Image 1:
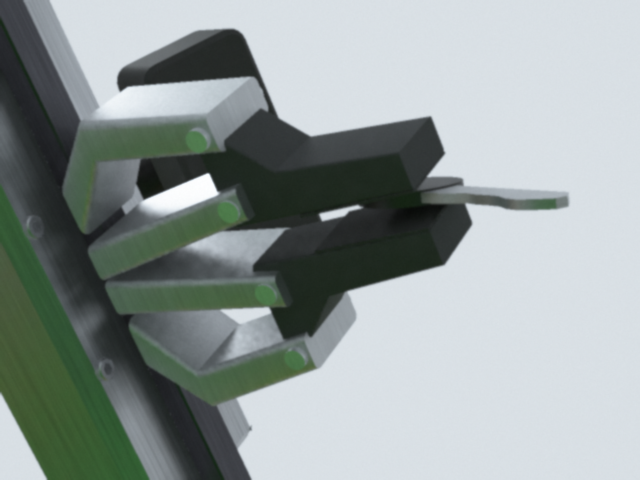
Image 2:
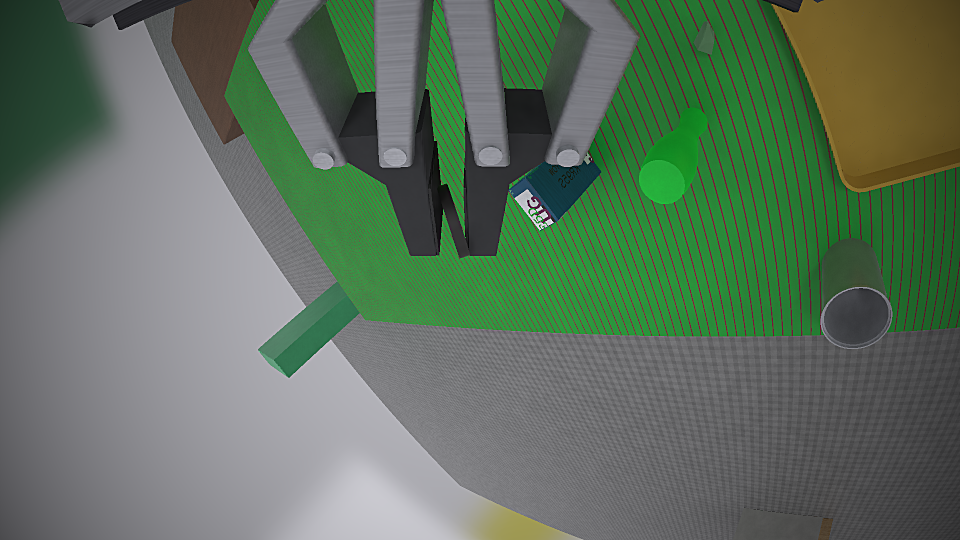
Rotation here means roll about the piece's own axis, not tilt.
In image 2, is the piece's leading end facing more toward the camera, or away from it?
away

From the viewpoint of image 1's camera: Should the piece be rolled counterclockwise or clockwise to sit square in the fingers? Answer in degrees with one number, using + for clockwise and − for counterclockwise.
-18
